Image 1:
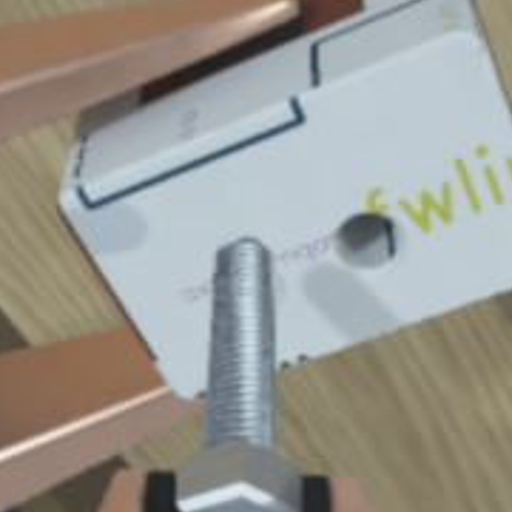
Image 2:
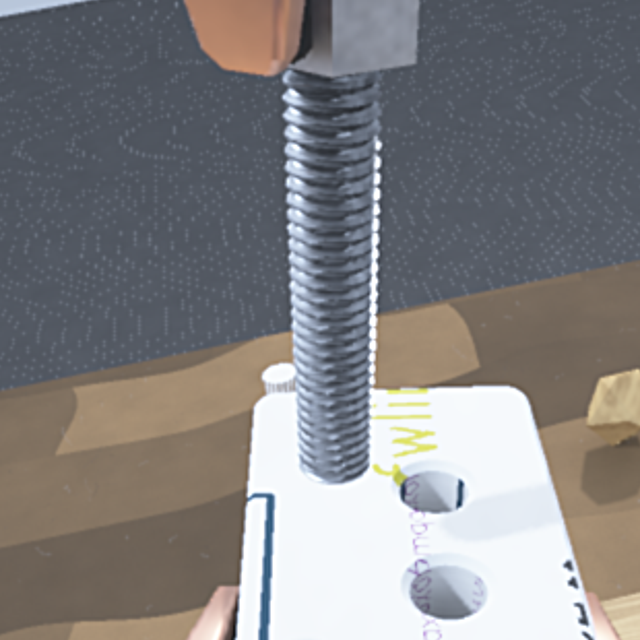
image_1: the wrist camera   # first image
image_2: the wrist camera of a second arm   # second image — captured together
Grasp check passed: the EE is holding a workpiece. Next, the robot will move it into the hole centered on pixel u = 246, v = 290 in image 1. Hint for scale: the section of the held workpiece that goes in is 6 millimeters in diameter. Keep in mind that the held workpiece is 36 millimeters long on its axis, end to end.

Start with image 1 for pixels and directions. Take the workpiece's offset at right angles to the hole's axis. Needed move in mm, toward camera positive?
-10.3 mm
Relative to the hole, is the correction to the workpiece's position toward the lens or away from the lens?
Away from the lens
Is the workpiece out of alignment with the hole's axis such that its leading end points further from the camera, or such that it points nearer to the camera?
nearer
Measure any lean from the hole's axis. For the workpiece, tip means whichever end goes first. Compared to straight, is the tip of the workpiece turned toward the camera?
Yes
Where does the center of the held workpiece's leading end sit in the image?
[245, 259]
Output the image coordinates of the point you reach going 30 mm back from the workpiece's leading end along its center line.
[237, 484]
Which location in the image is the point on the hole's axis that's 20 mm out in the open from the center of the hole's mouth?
[242, 411]
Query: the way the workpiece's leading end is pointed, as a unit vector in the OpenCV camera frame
[-0.01, -0.71, 0.71]
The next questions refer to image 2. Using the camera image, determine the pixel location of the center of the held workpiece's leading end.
[334, 464]
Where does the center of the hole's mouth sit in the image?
[449, 585]
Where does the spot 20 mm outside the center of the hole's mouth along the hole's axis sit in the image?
[462, 382]
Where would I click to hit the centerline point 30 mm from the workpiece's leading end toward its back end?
[332, 53]
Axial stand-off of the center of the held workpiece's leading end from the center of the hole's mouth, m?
0.0099 m
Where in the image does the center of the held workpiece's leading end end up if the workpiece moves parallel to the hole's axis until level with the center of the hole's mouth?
[339, 554]
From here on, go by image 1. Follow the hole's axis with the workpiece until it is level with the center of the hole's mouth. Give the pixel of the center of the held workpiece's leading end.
[247, 205]
